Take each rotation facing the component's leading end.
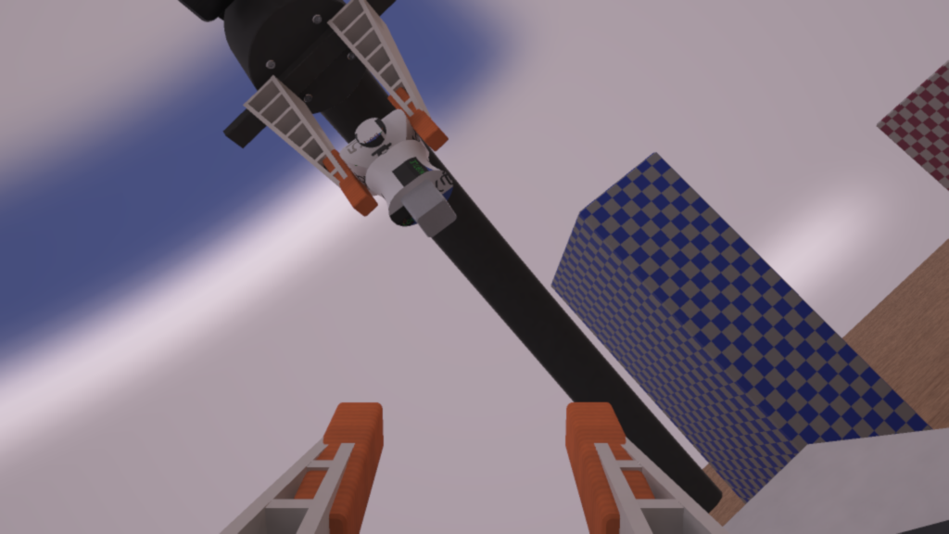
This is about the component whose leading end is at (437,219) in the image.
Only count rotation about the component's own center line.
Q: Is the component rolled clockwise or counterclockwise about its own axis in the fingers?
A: Clockwise
